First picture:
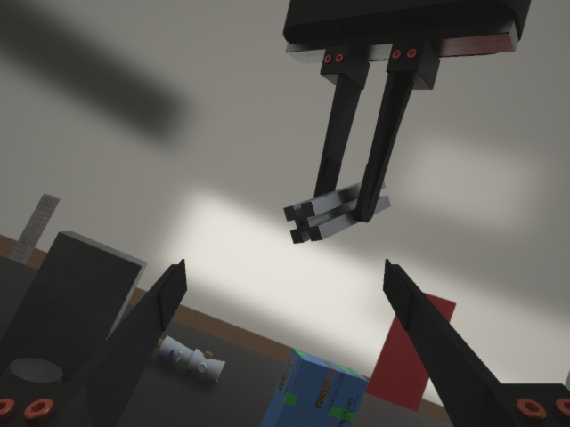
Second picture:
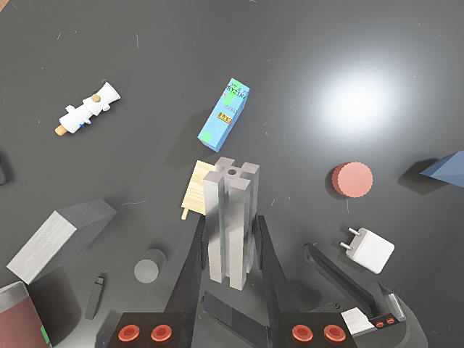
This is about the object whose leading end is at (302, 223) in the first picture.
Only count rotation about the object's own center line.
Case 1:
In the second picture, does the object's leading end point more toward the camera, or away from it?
away
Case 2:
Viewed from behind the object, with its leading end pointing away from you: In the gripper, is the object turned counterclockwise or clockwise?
clockwise
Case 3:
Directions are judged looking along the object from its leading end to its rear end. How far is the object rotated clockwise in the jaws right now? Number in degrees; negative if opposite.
-22.4
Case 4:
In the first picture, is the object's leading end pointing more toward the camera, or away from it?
toward
